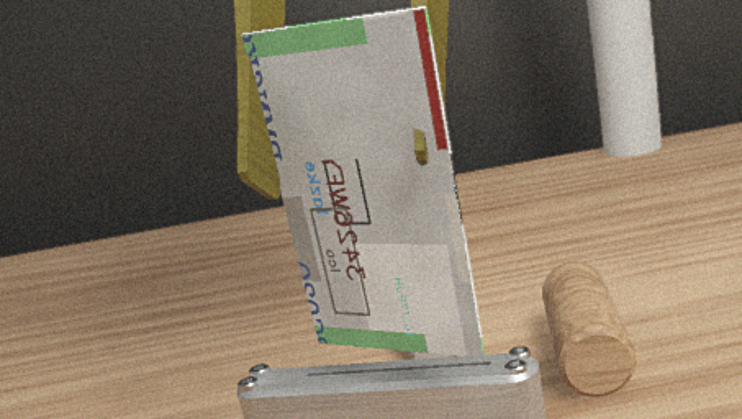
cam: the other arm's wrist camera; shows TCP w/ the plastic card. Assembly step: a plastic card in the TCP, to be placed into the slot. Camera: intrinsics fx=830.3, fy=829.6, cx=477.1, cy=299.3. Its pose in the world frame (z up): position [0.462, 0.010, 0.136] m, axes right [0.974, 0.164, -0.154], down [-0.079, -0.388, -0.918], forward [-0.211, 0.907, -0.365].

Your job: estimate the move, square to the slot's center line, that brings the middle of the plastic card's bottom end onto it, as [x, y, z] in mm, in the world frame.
[-3.8, 6.9, 0.0]
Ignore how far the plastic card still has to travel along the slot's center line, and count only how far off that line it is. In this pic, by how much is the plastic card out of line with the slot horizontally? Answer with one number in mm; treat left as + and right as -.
-1 mm
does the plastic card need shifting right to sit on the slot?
no
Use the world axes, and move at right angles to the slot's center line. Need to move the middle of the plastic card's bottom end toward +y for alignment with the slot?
Yes
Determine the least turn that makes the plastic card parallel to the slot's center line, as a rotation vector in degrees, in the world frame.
[0, 0, 0]
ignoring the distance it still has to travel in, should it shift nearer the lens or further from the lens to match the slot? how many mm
further from the lens, 8 mm
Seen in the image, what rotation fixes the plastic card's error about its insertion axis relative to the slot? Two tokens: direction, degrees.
anticlockwise 18
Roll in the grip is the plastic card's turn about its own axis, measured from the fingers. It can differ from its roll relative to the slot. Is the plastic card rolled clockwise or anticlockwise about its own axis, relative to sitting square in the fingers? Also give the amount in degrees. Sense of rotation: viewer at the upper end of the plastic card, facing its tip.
18° clockwise
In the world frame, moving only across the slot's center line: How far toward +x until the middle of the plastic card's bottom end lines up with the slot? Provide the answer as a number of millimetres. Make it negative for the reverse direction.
-4
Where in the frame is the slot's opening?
(396, 369)
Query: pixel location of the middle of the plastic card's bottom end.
(397, 350)
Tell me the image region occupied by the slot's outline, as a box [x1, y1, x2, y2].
[307, 361, 489, 376]
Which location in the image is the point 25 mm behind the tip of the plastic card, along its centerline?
(379, 264)
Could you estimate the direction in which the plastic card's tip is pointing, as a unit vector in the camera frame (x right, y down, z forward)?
[0.15, 0.92, 0.37]
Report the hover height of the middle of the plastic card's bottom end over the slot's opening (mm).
9
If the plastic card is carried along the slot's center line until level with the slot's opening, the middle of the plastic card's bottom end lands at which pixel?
(403, 379)
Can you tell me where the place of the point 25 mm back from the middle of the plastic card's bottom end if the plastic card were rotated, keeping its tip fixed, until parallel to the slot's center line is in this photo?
(379, 264)
